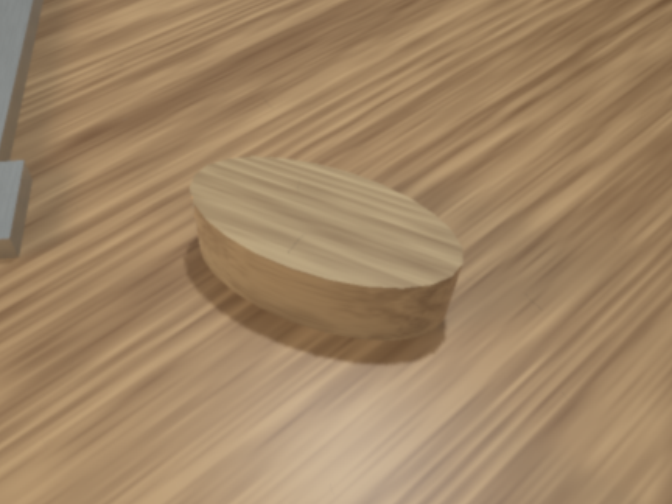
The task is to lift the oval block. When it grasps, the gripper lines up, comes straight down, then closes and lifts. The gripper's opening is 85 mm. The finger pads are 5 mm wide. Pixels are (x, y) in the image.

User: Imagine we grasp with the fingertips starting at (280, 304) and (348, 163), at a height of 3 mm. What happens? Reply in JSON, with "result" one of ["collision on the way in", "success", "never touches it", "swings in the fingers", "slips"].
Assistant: {"result": "collision on the way in"}
